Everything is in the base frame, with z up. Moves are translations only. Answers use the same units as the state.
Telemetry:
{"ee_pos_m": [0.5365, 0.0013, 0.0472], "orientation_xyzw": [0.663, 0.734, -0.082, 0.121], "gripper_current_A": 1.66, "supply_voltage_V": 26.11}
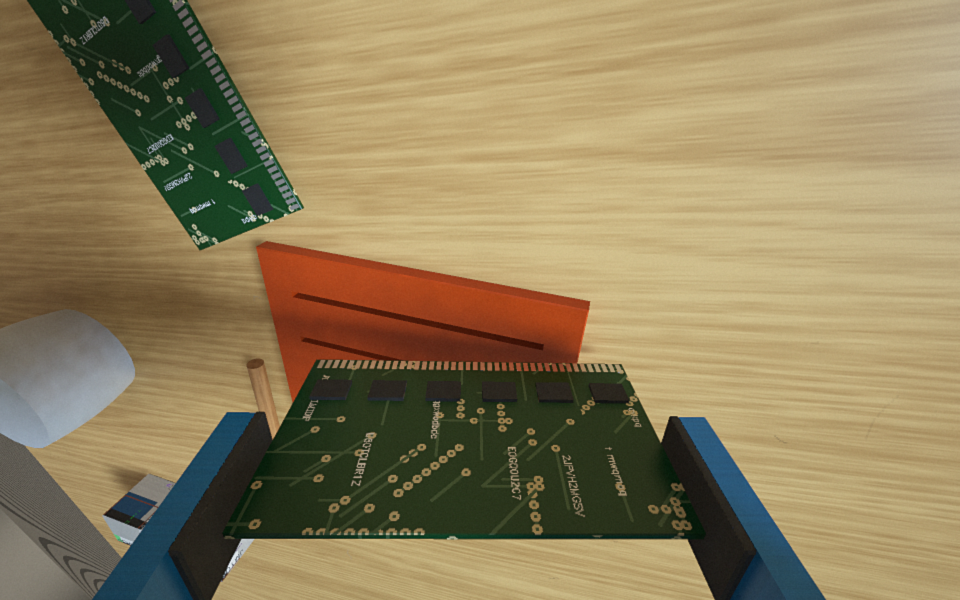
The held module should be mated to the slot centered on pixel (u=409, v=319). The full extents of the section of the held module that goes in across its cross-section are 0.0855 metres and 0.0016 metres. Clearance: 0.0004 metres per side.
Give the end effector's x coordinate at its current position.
0.5365 m
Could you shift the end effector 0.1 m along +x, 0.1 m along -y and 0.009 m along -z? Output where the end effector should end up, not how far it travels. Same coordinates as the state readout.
[0.6365, -0.0987, 0.0382]
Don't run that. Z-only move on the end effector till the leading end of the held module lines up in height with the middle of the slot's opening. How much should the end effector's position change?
[0.0000, 0.0000, -0.0136]
